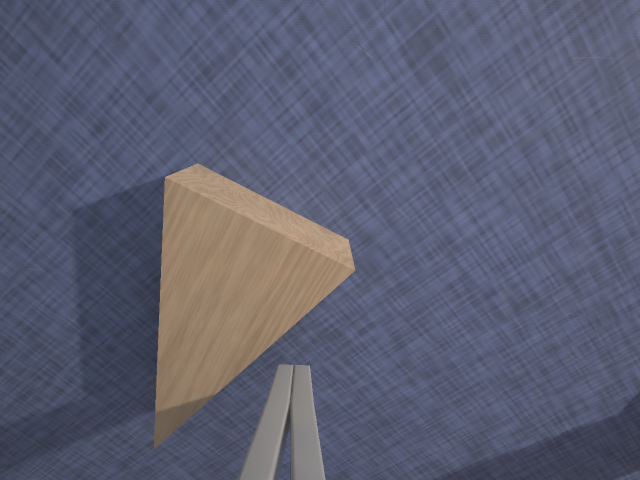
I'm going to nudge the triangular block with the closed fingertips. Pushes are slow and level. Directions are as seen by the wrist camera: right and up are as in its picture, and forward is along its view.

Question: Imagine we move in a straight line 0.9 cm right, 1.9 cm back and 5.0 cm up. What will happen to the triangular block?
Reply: It slides, and turns counterclockwise by about 15° (seen from above).
